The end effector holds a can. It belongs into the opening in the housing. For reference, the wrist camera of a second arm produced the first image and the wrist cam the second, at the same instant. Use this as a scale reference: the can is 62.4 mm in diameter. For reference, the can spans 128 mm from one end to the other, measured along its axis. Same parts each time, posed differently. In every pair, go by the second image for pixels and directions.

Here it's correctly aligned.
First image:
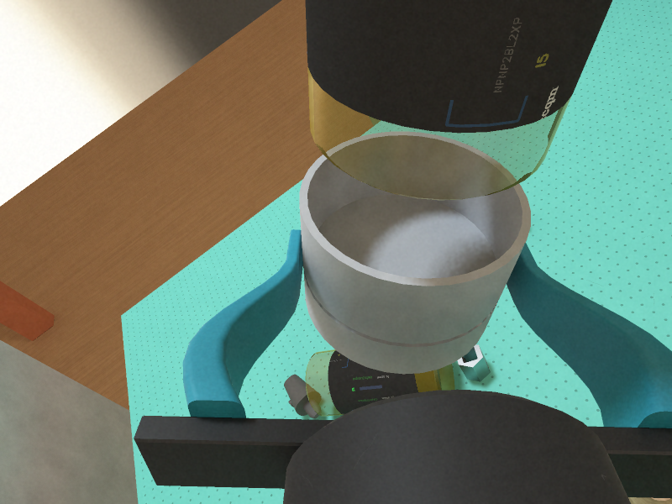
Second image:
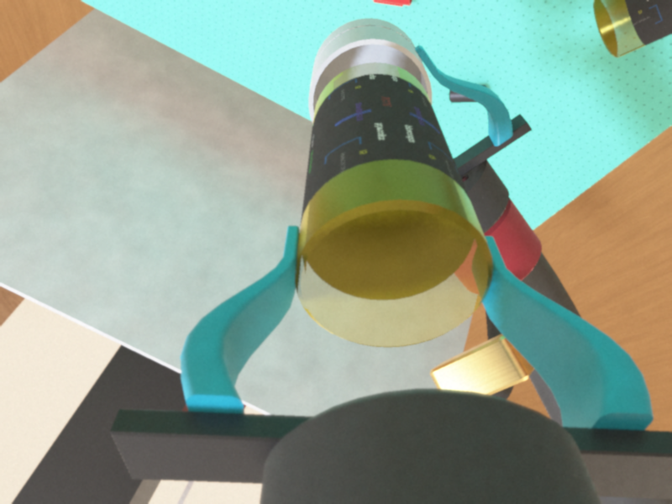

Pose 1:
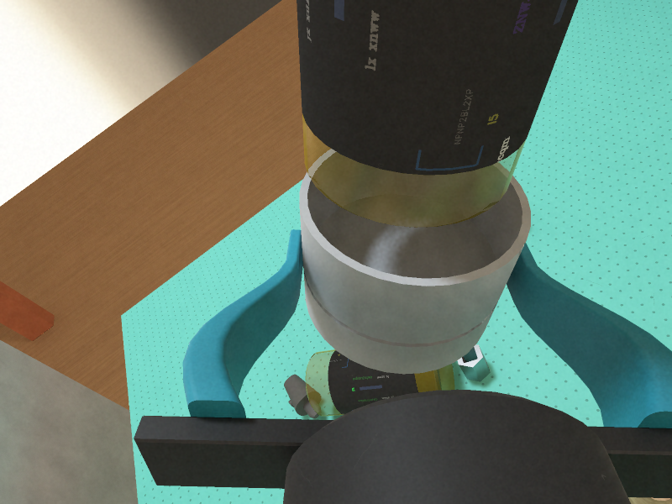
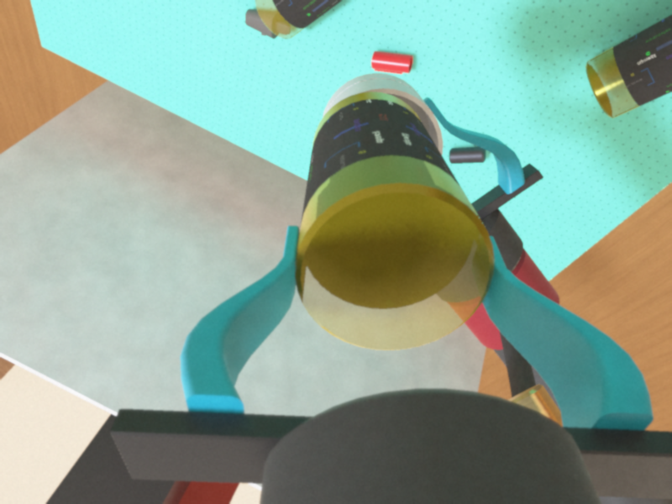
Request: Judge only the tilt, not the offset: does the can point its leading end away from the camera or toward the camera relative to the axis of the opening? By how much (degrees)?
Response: 0°
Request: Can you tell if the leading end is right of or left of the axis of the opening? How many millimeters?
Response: left, 5.8 mm
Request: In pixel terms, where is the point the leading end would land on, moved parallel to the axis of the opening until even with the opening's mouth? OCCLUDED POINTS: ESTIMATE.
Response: (368, 145)
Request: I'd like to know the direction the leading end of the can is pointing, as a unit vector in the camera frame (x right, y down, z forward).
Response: [0.00, -0.51, 0.86]
